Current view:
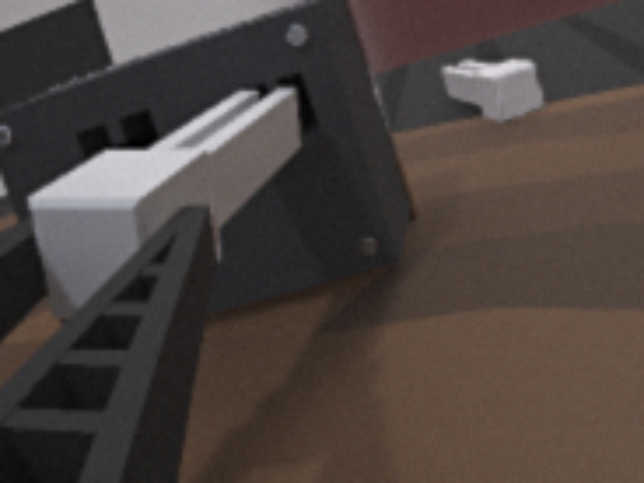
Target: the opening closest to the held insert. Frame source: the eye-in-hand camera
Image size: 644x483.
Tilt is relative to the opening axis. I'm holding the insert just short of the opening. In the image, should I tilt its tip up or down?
Down
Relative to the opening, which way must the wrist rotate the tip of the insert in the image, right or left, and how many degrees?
Left, 5.2 degrees
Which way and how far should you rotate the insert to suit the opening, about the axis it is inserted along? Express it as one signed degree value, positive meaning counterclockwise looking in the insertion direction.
+13.9°
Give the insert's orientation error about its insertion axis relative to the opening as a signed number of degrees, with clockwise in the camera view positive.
13.9°
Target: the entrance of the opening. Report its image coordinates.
(281, 112)
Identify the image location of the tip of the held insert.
(271, 118)
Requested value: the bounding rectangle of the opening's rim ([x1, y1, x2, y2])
[243, 74, 319, 149]
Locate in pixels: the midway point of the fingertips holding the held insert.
(127, 236)
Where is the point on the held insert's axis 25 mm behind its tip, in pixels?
(232, 149)
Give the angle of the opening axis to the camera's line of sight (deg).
15.9
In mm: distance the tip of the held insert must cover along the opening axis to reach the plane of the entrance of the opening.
Hard to tell at this size: probably 0 to 19 mm. A closer look would settle it.
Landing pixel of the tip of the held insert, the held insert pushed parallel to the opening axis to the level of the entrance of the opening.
(275, 113)
